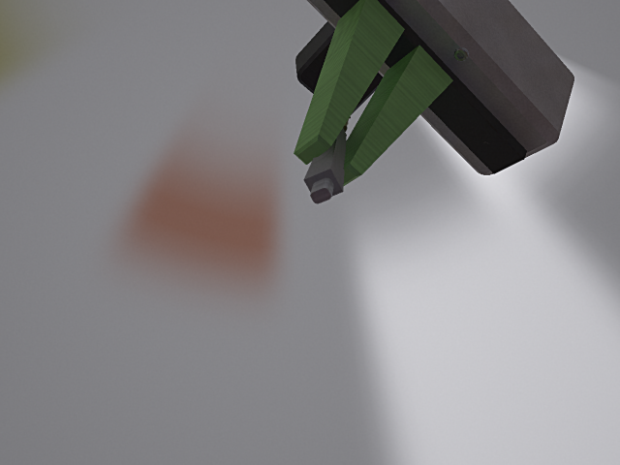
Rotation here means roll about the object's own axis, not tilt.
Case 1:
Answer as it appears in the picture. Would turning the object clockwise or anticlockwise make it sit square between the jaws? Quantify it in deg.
anticlockwise, 19.3°
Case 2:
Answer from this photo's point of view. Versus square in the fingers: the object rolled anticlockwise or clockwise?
clockwise
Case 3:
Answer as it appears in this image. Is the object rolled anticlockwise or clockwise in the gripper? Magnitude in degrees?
clockwise, 19.3°
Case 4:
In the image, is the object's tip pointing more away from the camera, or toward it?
toward
